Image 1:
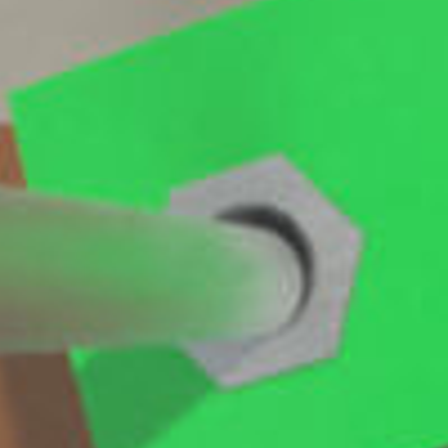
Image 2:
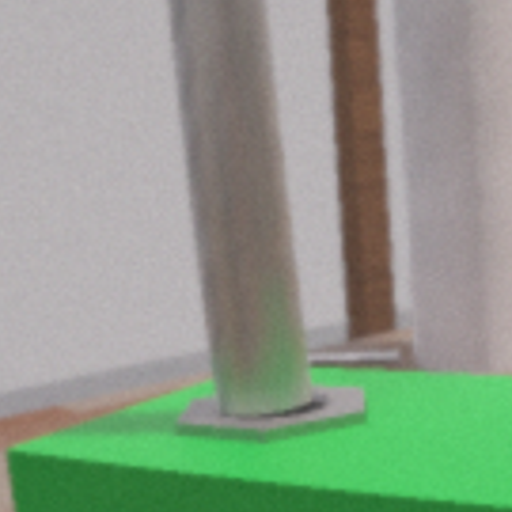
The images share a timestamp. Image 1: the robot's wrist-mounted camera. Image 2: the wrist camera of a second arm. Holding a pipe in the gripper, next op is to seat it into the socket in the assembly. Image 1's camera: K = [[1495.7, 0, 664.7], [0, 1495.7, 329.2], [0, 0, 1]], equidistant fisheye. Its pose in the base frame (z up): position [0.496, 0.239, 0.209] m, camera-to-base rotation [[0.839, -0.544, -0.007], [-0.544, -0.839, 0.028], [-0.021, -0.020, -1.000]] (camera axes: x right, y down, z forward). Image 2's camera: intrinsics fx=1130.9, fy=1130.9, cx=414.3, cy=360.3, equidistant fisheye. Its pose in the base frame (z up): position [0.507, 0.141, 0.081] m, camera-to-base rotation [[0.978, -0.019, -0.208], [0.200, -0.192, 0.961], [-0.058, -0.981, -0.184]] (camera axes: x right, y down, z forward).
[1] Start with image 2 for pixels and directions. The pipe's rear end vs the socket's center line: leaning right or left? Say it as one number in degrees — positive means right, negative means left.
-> -3

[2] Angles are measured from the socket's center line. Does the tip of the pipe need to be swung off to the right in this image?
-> No.

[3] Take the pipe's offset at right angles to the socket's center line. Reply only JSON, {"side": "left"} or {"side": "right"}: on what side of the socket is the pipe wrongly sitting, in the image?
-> {"side": "left"}

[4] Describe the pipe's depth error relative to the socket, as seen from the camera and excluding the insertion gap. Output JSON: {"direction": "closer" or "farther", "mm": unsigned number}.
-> {"direction": "closer", "mm": 0.8}

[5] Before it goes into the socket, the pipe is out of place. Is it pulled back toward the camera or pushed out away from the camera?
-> Pulled back
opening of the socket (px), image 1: [250, 271]
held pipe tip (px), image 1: [249, 283]
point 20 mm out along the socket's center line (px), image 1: [191, 259]
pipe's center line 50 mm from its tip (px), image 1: [43, 272]
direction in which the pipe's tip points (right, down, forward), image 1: [0.06, -0.01, 1.00]
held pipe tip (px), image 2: [265, 403]
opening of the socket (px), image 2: [273, 404]
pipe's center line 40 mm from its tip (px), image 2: [226, 84]
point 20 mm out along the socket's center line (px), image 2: [261, 247]
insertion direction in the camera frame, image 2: [0.06, 0.98, 0.18]
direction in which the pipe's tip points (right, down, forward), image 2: [0.11, 0.98, 0.18]
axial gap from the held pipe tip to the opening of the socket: 0.4 mm
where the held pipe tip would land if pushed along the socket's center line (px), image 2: [265, 406]
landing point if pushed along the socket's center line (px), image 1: [250, 283]

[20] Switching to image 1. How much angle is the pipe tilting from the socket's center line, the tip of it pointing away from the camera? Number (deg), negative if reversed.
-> -2
